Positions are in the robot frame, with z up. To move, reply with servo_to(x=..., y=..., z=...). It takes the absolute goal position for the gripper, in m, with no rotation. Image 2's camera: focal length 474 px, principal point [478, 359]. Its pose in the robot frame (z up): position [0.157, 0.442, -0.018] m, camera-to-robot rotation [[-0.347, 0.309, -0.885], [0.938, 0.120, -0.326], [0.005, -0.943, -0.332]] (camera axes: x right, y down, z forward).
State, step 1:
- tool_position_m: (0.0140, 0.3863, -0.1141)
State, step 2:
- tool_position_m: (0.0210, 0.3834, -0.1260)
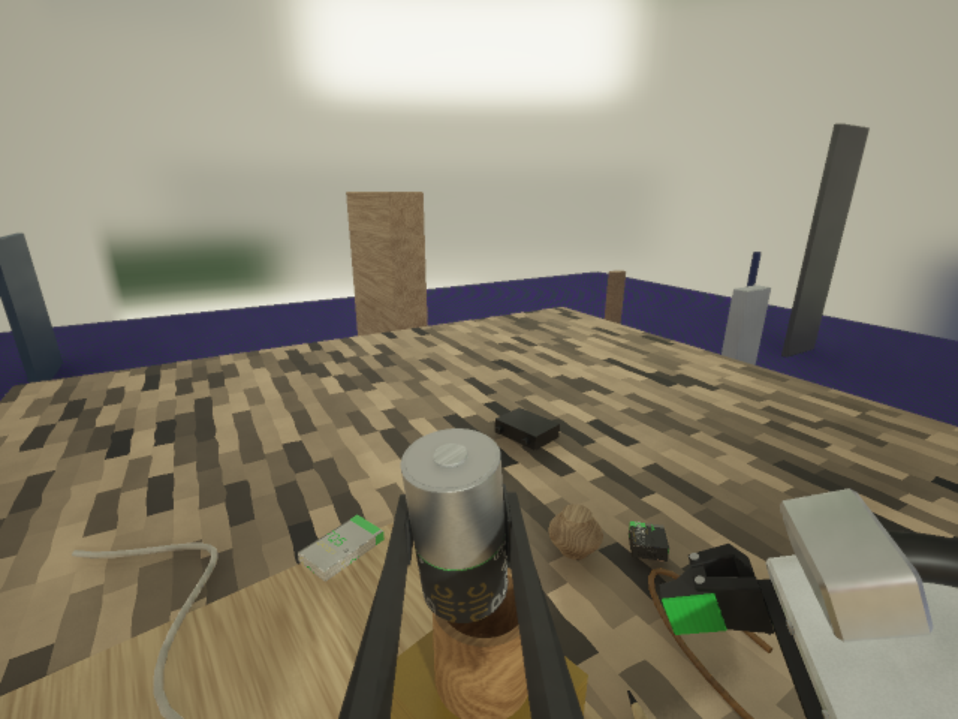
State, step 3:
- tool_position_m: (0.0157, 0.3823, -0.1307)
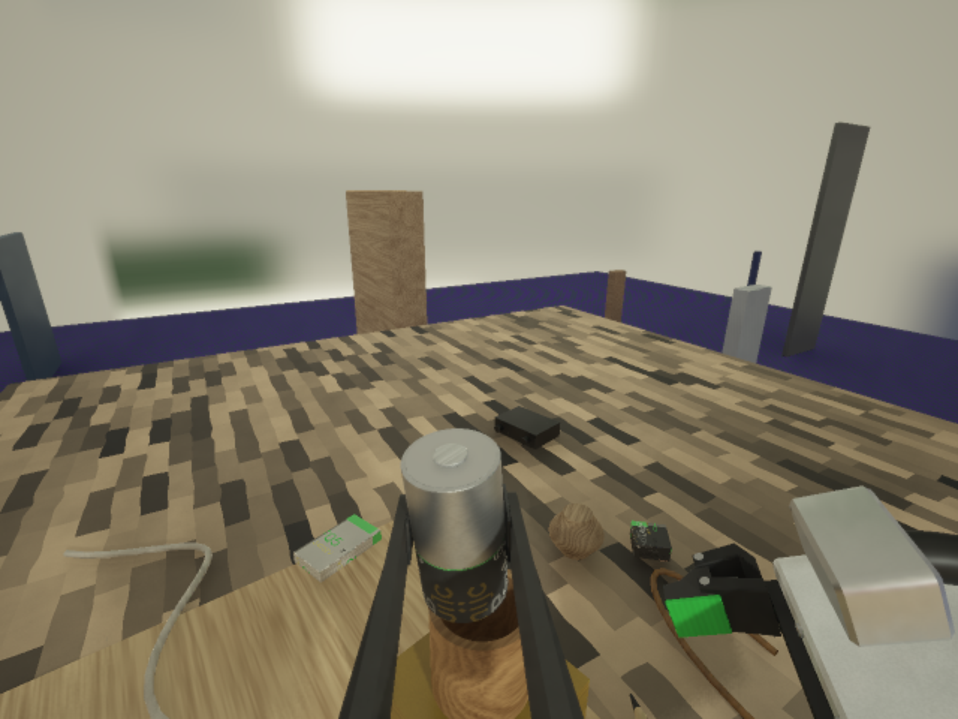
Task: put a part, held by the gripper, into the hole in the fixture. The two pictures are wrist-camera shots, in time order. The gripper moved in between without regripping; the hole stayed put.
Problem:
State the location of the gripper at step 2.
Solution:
(0.0210, 0.3834, -0.1260)
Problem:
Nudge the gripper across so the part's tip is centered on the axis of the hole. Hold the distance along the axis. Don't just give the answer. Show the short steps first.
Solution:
Now at (0.0157, 0.3823, -0.1307)
Move by (-0.0022, 0.0060, 0.0000)
x: 0.0157 - 0.0022 = 0.0135
y: 0.3823 + 0.0060 = 0.3883
z: -0.1307 + 0.0000 = -0.1307
=> servo_to(x=0.0135, y=0.3883, z=-0.1307)
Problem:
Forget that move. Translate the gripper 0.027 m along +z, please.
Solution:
servo_to(x=0.0157, y=0.3823, z=-0.1037)
